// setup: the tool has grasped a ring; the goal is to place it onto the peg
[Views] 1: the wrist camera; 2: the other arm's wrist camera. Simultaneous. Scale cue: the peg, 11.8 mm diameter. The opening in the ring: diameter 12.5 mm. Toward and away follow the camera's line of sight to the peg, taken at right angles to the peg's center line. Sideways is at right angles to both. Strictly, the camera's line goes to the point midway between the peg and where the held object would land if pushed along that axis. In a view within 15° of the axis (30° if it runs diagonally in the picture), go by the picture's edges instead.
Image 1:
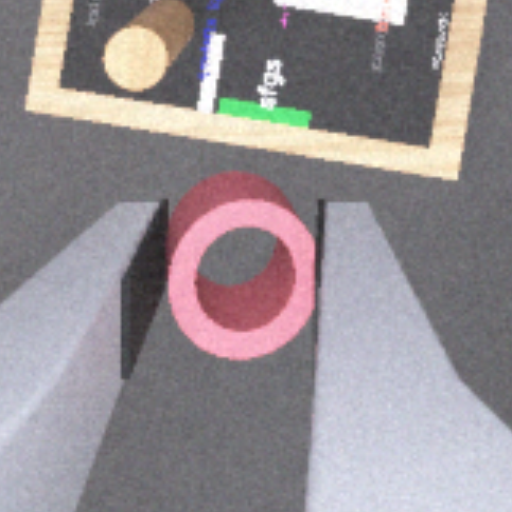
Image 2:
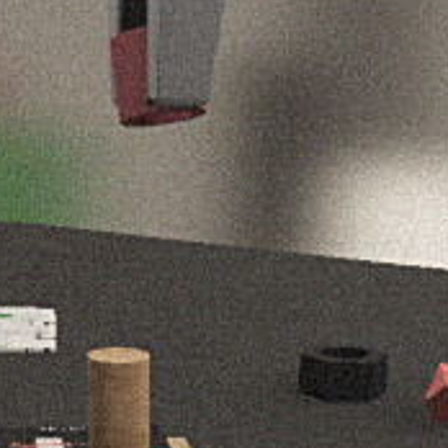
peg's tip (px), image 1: (135, 58)
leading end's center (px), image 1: (232, 239)
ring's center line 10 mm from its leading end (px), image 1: (239, 259)
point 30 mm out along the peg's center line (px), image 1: (95, 101)
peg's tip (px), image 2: (118, 355)
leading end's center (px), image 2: (163, 118)
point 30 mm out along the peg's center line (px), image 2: (120, 196)
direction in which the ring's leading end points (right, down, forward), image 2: [0.16, 0.99, -0.01]
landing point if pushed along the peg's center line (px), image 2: (158, 326)
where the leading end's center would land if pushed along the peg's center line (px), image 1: (259, 141)
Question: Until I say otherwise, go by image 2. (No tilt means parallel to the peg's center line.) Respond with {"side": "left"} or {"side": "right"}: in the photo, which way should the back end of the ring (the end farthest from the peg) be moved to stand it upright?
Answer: {"side": "right"}
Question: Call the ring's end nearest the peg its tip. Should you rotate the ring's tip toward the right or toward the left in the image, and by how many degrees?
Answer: Toward the left, 10°
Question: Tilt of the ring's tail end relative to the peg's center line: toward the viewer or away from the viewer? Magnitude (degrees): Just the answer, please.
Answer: away, 9°
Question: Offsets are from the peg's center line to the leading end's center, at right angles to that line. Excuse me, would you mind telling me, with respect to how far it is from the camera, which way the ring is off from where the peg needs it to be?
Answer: Too far from the camera
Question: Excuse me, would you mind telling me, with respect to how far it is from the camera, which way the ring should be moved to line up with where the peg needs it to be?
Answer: Nearer the camera
